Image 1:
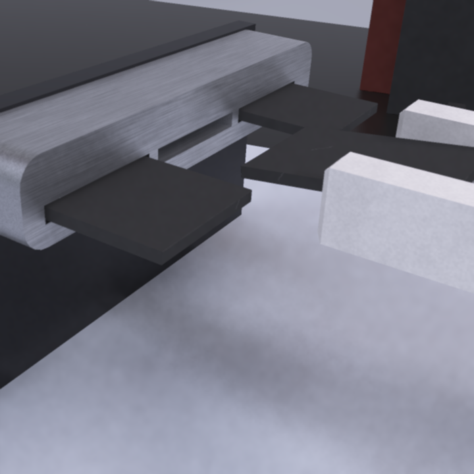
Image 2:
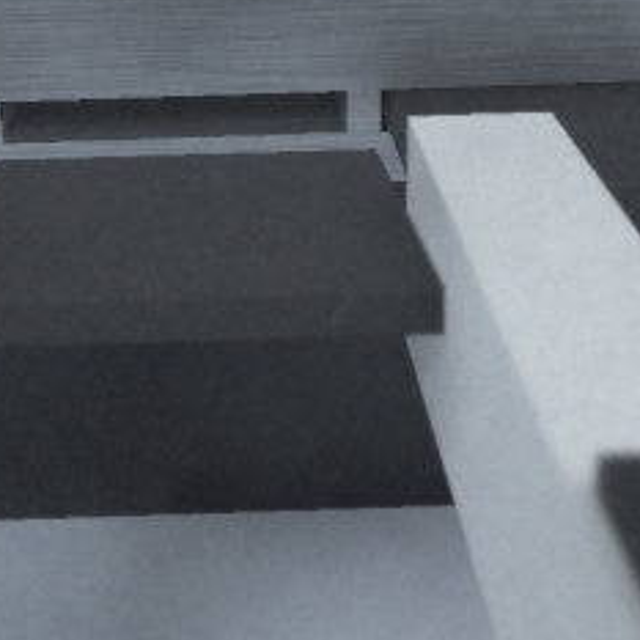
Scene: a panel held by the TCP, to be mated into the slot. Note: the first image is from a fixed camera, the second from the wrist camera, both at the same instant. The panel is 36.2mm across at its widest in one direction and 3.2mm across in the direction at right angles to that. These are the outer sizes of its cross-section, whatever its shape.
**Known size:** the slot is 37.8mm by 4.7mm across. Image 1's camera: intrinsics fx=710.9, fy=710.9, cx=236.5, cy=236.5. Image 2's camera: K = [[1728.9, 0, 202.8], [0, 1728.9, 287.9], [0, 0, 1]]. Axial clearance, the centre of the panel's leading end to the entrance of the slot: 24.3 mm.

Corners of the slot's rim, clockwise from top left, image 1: [157, 149], [232, 111], [231, 126], [157, 165]
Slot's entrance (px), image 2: [173, 117]
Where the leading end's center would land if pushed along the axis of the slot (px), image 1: [200, 128]
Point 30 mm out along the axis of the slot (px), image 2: [172, 211]
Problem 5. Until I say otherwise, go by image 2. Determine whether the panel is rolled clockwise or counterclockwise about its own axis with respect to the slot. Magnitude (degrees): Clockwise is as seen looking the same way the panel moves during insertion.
0°
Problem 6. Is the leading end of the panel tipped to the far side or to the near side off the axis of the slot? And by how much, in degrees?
Far side, 8°
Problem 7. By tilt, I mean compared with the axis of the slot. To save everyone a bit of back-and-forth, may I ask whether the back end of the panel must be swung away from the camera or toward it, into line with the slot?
Away
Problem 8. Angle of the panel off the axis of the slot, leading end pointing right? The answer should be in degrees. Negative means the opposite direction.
1
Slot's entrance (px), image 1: [197, 136]
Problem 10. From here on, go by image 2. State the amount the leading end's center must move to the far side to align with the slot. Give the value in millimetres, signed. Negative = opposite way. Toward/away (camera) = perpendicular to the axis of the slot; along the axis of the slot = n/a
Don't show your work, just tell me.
2.1
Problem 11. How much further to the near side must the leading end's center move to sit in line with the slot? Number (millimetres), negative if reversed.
-2.1
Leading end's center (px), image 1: [275, 150]
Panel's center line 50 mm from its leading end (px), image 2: [173, 311]
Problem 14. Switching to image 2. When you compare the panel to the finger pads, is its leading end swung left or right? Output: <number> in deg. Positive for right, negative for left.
1
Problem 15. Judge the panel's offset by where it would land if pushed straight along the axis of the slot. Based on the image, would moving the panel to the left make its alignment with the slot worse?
No
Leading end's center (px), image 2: [185, 170]
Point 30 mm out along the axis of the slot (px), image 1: [291, 164]
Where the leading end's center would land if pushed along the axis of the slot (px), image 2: [185, 99]
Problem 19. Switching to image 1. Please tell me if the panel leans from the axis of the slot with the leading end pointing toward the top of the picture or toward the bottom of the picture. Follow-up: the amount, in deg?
Down, 7°
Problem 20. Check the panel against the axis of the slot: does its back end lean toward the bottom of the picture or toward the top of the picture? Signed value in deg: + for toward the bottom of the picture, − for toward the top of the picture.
-7
